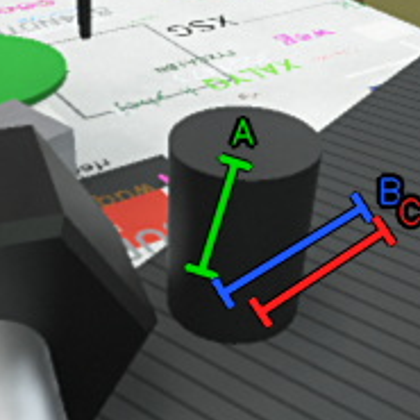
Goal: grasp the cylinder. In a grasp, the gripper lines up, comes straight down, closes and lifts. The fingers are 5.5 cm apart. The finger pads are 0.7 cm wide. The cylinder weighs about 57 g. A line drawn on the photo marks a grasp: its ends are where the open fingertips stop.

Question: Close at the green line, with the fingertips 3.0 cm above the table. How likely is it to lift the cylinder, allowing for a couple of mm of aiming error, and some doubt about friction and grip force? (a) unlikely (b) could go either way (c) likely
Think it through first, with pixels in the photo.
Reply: Open fingertips: (201, 271) and (235, 162)
Way in: clear.
The fingers overlap it by 2.3 cm from their tips.
Width at the pads: 3.8 cm
Once gripped, the pads press on it about 5° from head-on.
Weight: about 57 g
Center of mass: (237, 226), 0.5 cm horizontally from the middle of where it's gripped
The pads can hold that.
Answer: c
